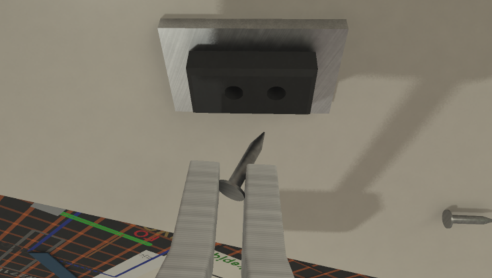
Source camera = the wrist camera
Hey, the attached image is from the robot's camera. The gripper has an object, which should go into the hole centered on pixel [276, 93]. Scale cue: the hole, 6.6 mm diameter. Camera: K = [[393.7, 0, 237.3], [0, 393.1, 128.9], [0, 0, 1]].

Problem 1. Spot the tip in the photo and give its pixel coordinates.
[264, 132]
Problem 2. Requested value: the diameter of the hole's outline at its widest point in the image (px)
19 px
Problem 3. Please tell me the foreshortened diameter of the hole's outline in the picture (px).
14 px
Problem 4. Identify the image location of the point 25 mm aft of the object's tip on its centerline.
[232, 187]
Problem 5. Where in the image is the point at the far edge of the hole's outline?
[276, 100]
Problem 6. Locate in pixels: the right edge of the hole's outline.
[285, 93]
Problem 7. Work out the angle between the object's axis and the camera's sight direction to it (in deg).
57.2 deg
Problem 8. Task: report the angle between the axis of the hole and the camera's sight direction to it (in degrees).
45.0 deg
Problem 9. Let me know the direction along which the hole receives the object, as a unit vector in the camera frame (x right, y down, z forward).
[0.04, -0.77, 0.64]
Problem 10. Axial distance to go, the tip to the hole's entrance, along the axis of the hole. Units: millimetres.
5.1 mm
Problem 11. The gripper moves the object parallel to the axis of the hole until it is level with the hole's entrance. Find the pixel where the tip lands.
[264, 121]
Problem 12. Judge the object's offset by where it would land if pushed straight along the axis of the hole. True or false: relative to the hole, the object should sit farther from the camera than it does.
False
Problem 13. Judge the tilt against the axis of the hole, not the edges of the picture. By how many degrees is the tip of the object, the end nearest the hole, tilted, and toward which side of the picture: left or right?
24.8° to the right
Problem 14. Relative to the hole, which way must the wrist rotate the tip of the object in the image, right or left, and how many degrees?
Left, 24.8 degrees
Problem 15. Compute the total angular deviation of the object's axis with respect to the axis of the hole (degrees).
24.9 deg
